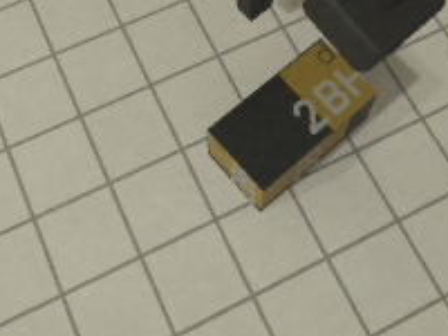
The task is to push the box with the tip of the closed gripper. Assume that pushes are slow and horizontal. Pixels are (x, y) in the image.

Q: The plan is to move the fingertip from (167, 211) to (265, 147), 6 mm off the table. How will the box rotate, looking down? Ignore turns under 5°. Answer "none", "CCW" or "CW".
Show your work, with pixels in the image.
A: In the image, it goes mostly right.
The center of mass is at (290, 124). Projected to the push's height, it's at (289, 131).
The push's line passes through the center of mass.
Pushing right, through the center of mass, slides it with almost no turn.
Answer: none
